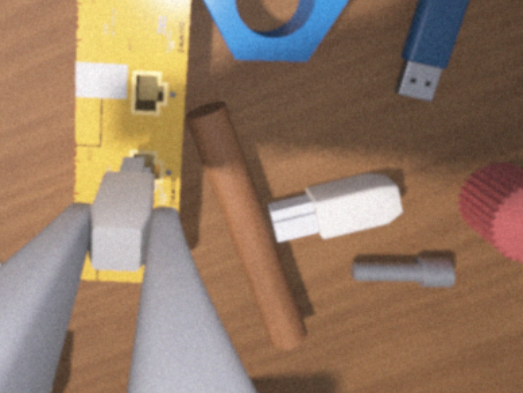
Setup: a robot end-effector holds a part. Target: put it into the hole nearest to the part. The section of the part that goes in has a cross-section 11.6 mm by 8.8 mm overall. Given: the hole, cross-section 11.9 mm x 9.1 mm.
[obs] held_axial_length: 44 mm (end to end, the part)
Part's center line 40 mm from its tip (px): [118, 240]
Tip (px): [133, 174]
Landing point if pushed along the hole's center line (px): [135, 165]
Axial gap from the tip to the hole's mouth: 7.3 mm
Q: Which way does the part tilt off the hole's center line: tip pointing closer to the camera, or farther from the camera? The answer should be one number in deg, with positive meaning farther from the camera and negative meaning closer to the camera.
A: 0
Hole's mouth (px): [142, 171]
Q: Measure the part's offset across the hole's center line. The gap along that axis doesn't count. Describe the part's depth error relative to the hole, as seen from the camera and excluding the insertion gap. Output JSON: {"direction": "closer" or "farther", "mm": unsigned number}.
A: {"direction": "closer", "mm": 1.4}
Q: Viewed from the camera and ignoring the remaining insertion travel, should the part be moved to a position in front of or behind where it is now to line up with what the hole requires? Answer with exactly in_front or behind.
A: behind
